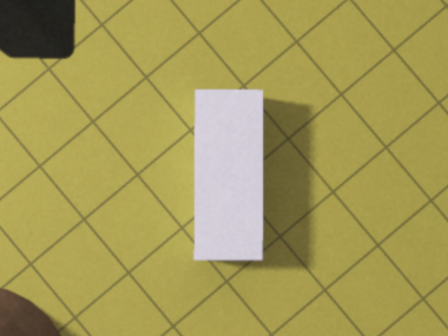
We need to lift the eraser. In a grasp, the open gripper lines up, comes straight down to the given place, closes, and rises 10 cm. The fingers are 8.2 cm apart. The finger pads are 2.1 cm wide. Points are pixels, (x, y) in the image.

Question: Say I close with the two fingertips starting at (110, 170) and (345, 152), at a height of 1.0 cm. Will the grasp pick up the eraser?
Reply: Yes.
